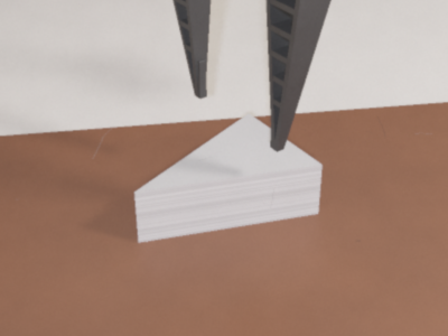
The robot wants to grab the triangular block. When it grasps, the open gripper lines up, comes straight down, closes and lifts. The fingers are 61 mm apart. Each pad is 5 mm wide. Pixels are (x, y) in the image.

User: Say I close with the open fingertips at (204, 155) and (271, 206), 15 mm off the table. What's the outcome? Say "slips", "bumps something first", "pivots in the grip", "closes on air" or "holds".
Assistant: holds
